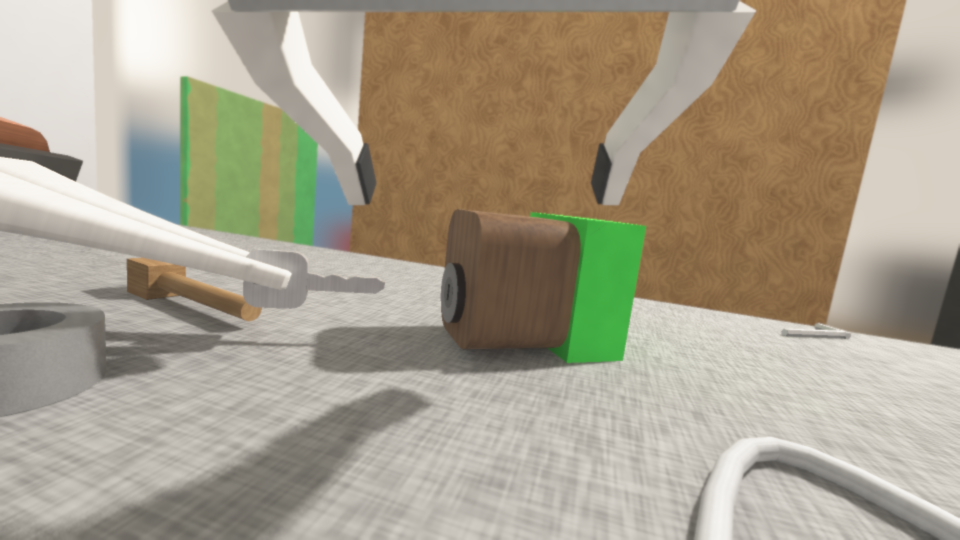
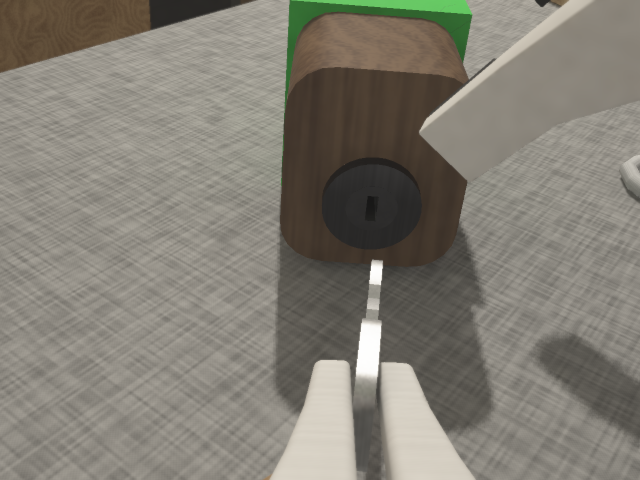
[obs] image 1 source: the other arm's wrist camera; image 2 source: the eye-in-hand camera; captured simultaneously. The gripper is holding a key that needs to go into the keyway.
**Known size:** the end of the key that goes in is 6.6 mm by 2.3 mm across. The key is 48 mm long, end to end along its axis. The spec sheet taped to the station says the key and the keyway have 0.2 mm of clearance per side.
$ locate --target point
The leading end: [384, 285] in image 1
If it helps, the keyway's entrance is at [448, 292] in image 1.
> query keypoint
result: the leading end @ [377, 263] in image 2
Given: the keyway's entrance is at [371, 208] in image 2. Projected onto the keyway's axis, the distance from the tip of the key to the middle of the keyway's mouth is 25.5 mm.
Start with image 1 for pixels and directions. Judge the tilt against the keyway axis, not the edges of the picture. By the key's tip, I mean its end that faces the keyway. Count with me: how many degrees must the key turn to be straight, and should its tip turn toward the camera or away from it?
5.4 degrees, away from the camera.
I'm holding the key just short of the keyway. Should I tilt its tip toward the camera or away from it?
Away from the camera.
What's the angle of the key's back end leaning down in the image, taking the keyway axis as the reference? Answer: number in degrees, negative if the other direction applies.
-1.2
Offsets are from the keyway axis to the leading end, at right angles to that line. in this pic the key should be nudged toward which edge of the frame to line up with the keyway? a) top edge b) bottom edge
b
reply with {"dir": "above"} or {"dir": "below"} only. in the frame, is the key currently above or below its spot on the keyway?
{"dir": "above"}
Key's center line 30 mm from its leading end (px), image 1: [299, 280]
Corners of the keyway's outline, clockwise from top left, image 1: [448, 283], [450, 284], [448, 301], [446, 300]
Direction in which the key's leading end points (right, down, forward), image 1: [0.96, 0.07, 0.26]
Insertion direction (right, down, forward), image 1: [0.93, 0.05, 0.35]
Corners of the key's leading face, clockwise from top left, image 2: [372, 259], [382, 260], [381, 268], [371, 267]
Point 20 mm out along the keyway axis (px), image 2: [374, 256]
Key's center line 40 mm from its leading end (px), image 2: [363, 403]
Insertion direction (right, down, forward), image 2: [0.02, -0.56, 0.83]
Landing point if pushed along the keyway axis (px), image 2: [372, 201]
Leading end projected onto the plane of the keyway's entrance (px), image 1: [448, 287]
